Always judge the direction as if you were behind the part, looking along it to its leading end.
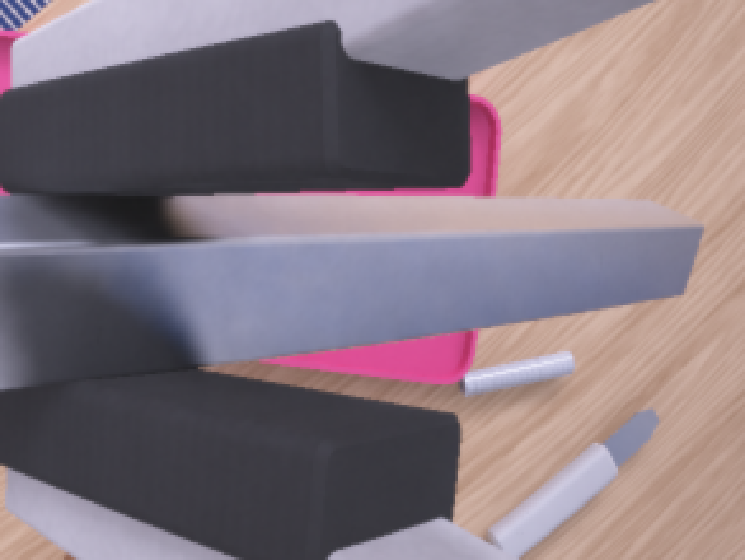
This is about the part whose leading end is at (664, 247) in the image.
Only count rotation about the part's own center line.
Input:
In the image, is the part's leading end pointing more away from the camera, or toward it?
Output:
away
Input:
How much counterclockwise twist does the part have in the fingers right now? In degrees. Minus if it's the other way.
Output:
-19.6
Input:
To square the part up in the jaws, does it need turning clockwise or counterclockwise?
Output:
counterclockwise
